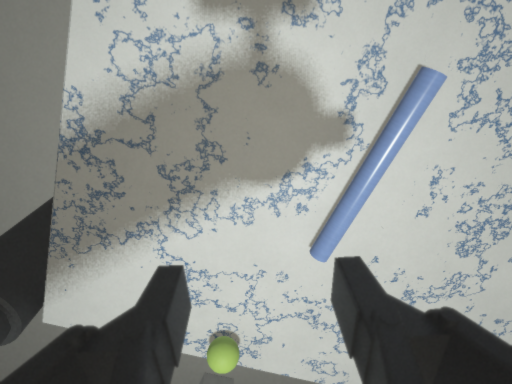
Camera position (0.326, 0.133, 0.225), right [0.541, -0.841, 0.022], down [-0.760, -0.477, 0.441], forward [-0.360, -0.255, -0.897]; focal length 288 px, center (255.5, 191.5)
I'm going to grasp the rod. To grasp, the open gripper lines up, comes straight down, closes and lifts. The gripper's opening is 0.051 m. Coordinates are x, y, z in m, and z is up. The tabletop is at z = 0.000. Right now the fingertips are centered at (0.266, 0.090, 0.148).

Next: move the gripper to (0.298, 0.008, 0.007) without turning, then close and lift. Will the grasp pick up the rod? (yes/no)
yes

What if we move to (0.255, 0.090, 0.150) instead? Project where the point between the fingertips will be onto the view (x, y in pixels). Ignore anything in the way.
(243, 307)

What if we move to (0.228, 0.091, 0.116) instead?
(215, 284)

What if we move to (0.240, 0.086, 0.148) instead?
(232, 330)

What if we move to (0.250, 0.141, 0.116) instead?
(137, 204)
